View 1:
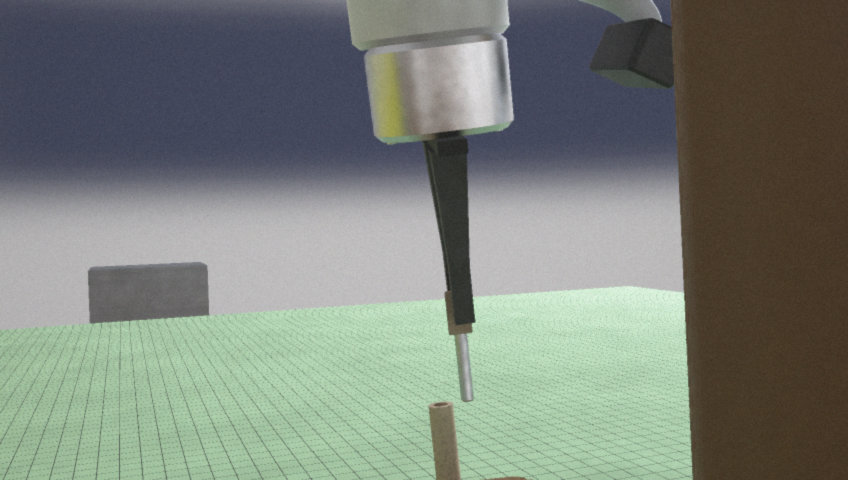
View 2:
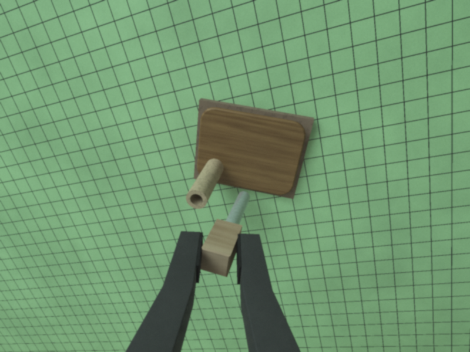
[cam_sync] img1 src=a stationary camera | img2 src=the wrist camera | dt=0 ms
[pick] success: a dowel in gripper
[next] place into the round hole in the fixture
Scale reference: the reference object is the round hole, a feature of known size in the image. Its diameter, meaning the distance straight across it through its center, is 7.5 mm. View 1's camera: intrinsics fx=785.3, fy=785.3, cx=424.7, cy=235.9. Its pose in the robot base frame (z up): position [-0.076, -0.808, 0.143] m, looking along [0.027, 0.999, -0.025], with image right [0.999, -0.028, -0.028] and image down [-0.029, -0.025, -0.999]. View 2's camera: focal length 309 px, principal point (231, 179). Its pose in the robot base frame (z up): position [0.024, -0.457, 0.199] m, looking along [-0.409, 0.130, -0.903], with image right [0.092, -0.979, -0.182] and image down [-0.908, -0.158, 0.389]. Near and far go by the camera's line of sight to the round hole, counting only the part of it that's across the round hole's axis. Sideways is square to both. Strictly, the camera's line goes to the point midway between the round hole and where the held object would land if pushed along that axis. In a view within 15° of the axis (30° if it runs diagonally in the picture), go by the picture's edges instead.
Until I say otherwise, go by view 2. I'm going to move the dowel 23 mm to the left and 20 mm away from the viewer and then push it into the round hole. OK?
No. Swing the dowel's tail end 3.6 degrees to the right, pivoting on its tip. Then make that move, and slide it straight in.
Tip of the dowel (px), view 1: (467, 401)
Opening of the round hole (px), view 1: (440, 404)
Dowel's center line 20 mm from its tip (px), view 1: (463, 358)
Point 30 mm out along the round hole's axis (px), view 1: (434, 345)
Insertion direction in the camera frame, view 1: [0.11, 0.99, 0.02]
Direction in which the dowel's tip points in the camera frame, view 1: [0.10, 0.99, -0.04]
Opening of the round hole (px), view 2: (196, 199)
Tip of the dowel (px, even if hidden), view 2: (244, 195)
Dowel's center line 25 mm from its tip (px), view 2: (232, 222)
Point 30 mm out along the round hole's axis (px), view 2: (178, 231)
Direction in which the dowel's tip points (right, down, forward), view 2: [0.26, -0.44, 0.86]
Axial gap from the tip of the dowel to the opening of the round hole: 7 mm
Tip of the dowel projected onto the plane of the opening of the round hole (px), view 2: (246, 189)
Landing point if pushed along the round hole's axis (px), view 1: (469, 415)
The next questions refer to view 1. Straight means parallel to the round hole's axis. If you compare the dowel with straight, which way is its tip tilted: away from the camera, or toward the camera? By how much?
Toward the camera, 3.7 degrees
